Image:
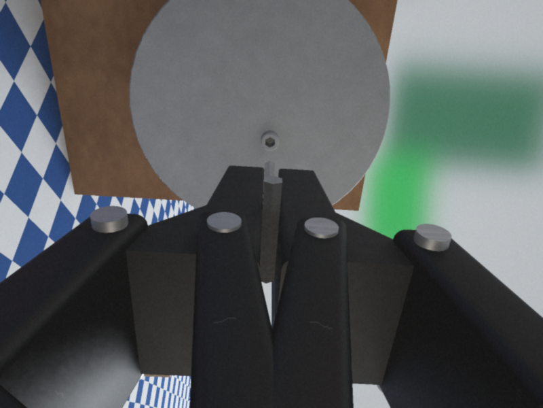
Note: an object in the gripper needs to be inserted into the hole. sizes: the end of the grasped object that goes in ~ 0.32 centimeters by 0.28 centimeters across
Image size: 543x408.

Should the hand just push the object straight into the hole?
Yes. It's lined up and straight, so slide it straight in.

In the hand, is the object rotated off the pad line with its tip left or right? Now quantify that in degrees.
0°
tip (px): (269,165)
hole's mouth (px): (270,142)
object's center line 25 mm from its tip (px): (268,206)
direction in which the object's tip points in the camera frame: [0.01, -0.46, 0.89]
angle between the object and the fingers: 0°
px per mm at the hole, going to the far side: 2.9
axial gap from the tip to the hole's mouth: 20.9 mm
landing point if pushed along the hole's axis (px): (269,142)
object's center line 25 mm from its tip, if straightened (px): (269,206)
